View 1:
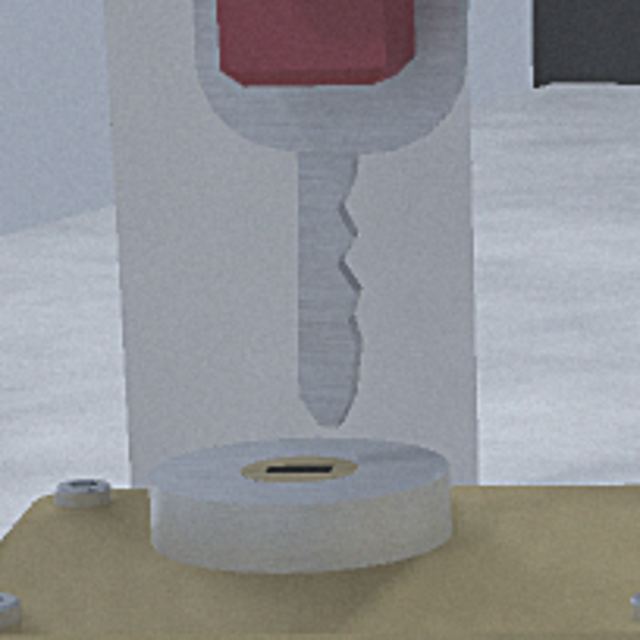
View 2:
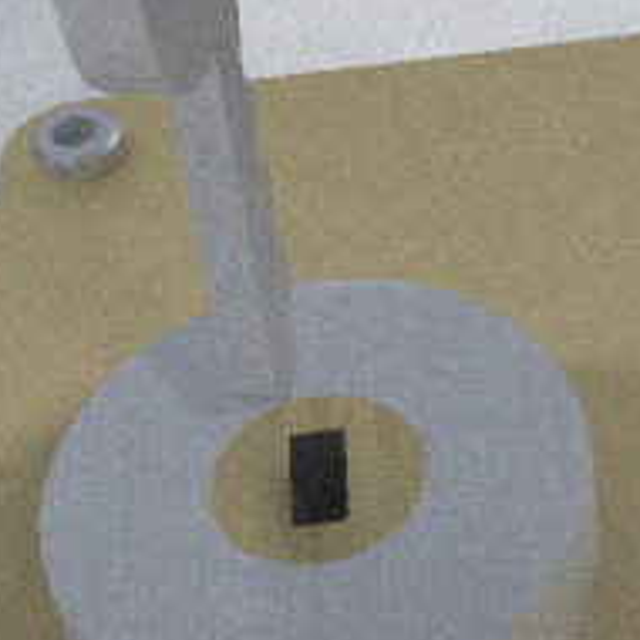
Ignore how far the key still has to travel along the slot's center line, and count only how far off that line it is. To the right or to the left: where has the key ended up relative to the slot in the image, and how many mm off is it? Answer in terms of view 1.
To the right, 3.5 mm
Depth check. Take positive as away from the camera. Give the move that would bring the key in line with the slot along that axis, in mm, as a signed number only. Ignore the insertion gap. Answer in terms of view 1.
-1.7
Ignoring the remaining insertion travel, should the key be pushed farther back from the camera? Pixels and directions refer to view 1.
No.
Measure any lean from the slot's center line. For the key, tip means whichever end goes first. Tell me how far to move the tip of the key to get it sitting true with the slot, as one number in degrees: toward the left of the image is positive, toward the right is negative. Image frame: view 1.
-2°
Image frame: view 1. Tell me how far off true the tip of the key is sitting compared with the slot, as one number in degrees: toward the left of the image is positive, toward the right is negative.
2°
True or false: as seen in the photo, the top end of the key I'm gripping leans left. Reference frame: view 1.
False
